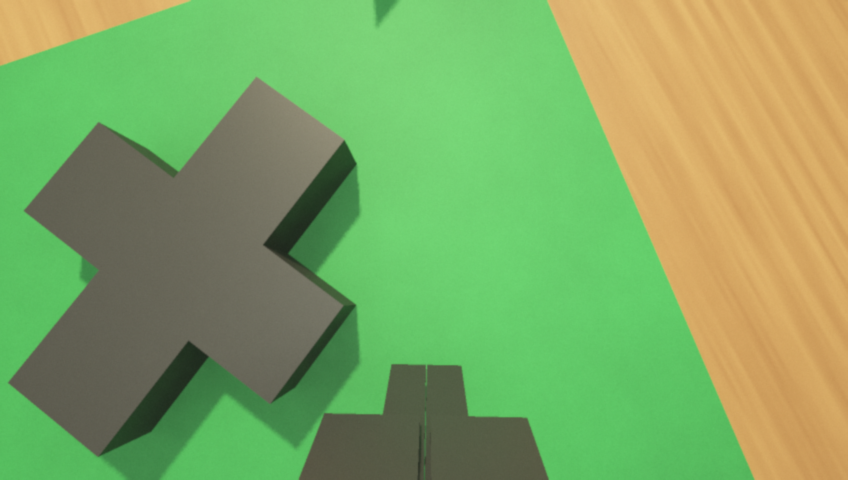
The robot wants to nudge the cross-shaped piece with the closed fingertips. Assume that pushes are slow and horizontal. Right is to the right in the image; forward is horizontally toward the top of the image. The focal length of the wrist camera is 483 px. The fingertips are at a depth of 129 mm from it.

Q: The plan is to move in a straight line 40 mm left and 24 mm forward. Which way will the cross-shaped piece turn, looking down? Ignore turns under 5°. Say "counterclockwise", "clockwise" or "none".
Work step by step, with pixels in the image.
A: The push goes from (425, 392) to (279, 303).
In the image, it goes mostly left.
The center of mass is at (201, 261). Projected to the push's height, it's at (210, 262).
The push's line passes through the center of mass.
Pushing left, through the center of mass, slides it with almost no turn.
Answer: none
